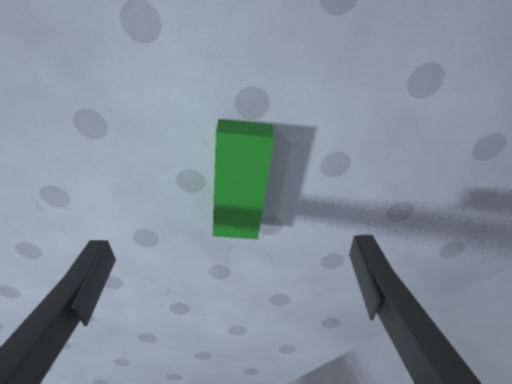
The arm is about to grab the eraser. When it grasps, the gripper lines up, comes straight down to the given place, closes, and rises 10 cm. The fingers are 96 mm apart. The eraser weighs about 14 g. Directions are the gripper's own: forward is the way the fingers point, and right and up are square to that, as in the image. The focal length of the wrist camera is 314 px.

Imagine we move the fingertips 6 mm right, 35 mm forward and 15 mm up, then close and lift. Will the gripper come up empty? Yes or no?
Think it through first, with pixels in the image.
Open fingertips: (142, 171) and (350, 167)
Their height above the table: 6 mm
Way in: clear.
The fingers overlap it by 7 mm from their tips.
Width at the pads: 24 mm
Once gripped, the pads press on it about 5° from head-on.
Weight: about 14 g
Center of mass: (240, 184), 8 mm horizontally from the middle of where it's gripped
The pads can hold that.
Answer: No

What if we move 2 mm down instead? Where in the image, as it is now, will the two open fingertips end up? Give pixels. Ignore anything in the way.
(113, 252) and (350, 247)

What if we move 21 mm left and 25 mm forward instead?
(86, 210) and (292, 206)
